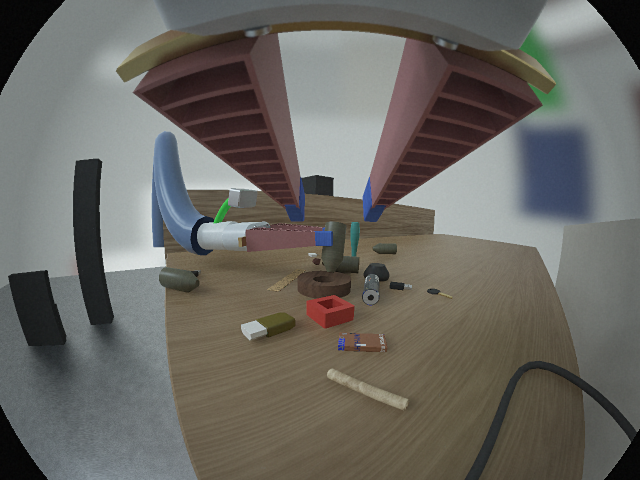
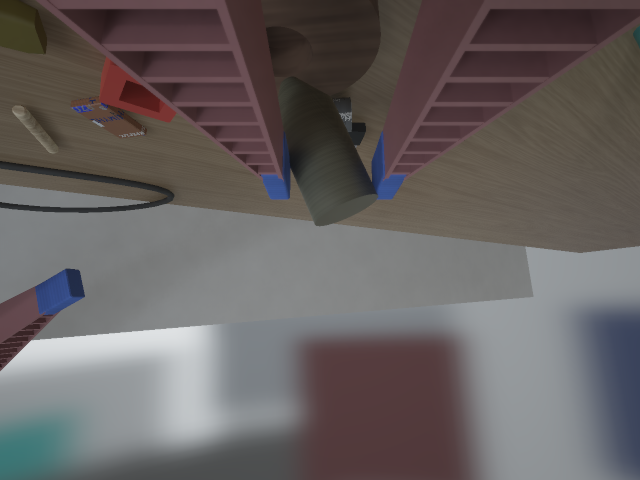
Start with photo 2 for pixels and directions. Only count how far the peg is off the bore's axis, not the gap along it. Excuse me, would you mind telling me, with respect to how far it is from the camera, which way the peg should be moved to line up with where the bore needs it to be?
Nearer the camera

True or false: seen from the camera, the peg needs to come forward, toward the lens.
True

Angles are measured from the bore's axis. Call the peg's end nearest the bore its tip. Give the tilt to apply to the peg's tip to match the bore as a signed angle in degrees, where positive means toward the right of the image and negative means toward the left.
+20°

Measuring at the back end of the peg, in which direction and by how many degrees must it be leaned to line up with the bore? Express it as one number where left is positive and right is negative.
+20°

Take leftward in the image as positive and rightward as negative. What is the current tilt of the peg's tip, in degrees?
20°

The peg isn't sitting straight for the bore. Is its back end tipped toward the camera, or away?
Toward

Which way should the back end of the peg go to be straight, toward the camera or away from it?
Away from the camera, by 2°.

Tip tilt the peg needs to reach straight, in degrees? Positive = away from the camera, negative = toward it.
-2°

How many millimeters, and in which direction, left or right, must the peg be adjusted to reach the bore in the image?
4.1 mm, left

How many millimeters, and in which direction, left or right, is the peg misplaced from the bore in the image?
4.1 mm, right

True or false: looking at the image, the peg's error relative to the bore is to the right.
True
